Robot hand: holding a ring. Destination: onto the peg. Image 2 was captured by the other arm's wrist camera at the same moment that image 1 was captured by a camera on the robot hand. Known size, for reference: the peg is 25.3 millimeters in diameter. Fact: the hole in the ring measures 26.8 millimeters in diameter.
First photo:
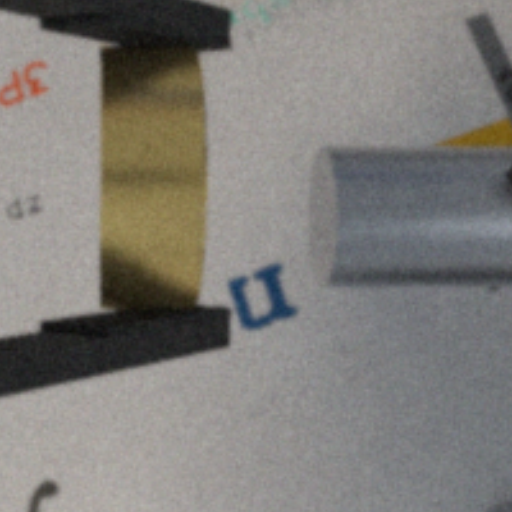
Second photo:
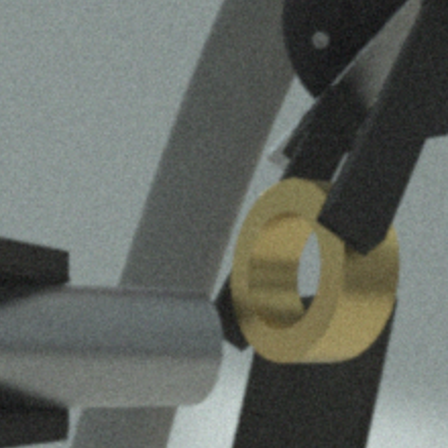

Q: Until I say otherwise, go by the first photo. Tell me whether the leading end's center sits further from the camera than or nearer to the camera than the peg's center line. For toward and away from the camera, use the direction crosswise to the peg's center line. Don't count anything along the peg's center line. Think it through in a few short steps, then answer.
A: The first photo: leading end at (194, 178), peg at (321, 216)
The second photo: leading end at (281, 271), peg at (191, 347)
Let g be the gap along the axis, d the offset away from the first photo's camera, and s the offset downward in the first photo
s ≈ -6.5 mm
In the first photo it looks 20.2 mm out along the axis: 0.98 g + 0.2 d = 20.2
In the second photo it looks -17.6 mm across the axis (down is positive): 0.91 d + 0.42 s = -17.6
Solving: g = 23.9 mm, d = -16.3 mm
So: Nearer
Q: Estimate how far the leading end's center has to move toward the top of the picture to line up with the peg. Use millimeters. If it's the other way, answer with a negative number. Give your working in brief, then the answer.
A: Leading end at (194, 178), peg at (321, 216)
Gap along the axis ≈ 24.0 mm
Pushed straight on, it lands at (341, 178)
Its miss has a component of 38.1 px toward the top of the picture
Scale that way ≈ 5.89 px/mm
Offset = 38.1 / 5.89 = 6.5 mm
So: -6.5
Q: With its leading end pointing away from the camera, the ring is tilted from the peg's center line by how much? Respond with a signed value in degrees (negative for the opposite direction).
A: 0
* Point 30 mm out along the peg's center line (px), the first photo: (152, 216)
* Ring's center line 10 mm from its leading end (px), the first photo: (131, 177)
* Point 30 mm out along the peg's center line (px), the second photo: (304, 348)
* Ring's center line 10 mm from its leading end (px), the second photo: (317, 272)
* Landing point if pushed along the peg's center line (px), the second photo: (189, 266)
